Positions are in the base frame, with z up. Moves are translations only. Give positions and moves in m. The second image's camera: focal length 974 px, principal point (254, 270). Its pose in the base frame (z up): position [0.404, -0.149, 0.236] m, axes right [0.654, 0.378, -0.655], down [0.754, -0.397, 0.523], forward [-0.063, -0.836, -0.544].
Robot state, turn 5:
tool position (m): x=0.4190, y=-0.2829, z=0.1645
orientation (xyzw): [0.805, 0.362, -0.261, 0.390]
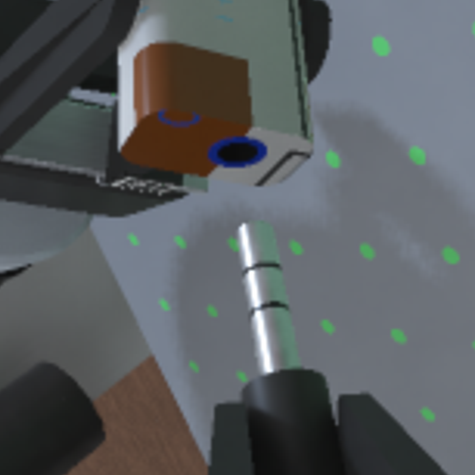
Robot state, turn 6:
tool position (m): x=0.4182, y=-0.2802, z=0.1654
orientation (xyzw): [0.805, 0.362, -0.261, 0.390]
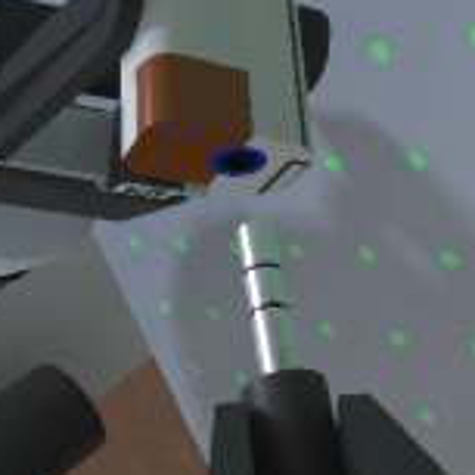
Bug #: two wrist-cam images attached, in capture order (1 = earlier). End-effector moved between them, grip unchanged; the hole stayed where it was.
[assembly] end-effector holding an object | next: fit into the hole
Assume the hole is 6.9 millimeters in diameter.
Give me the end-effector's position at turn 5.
x=0.4190, y=-0.2829, z=0.1645
